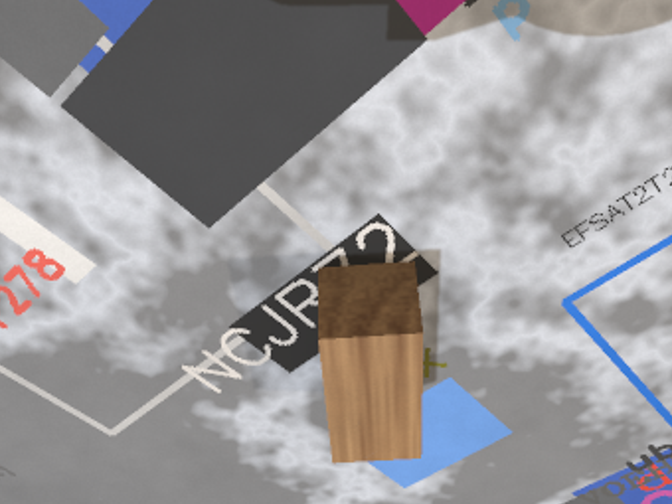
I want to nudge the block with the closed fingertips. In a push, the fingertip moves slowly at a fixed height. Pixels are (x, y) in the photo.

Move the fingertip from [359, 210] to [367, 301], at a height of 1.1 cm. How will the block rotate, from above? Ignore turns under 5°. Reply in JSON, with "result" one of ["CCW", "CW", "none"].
{"result": "none"}
